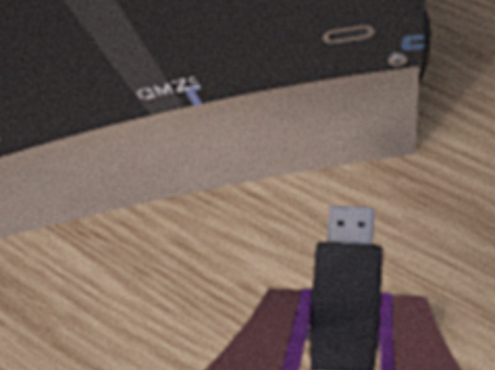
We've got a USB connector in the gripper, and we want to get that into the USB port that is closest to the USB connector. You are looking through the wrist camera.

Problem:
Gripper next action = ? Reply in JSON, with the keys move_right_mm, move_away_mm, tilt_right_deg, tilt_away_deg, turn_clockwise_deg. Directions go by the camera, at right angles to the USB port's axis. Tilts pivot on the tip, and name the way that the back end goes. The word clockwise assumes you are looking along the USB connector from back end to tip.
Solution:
{"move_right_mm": 4.3, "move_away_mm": 0.7, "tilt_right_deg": 12, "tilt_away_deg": -2, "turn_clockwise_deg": -4}

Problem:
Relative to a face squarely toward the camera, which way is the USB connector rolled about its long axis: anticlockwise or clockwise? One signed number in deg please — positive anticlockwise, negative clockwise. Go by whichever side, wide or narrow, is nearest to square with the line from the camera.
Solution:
+1.7
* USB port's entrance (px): (348, 34)
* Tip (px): (352, 208)
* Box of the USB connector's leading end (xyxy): [329, 205, 375, 211]

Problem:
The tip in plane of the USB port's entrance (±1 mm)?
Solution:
No
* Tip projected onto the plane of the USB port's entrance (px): (326, 35)
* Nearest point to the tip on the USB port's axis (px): (376, 205)
